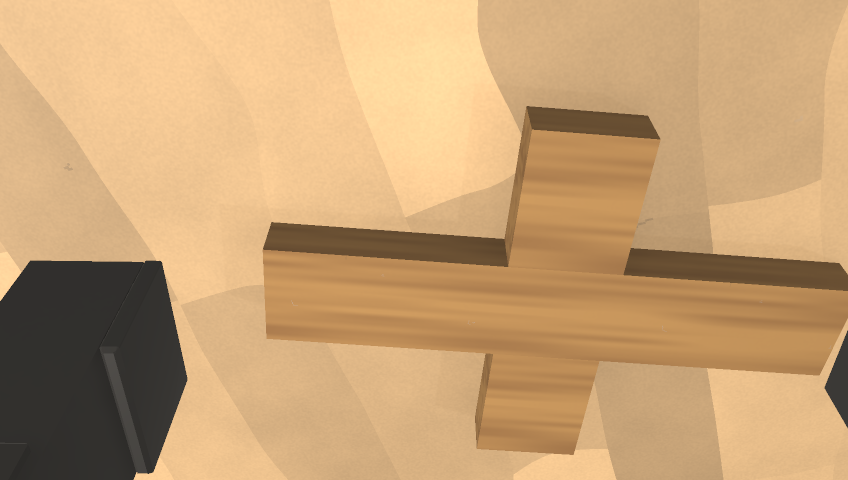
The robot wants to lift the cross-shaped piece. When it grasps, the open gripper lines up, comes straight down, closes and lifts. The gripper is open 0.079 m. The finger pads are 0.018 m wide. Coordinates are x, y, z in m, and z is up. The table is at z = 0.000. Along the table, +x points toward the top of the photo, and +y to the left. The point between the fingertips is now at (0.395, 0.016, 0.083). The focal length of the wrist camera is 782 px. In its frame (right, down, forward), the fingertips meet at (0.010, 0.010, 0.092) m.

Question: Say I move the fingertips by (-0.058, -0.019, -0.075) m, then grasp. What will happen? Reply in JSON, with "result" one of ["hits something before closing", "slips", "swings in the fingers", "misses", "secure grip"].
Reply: {"result": "hits something before closing"}

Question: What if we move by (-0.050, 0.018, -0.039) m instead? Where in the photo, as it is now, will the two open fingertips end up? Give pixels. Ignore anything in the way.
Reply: (184, 391) and (587, 397)
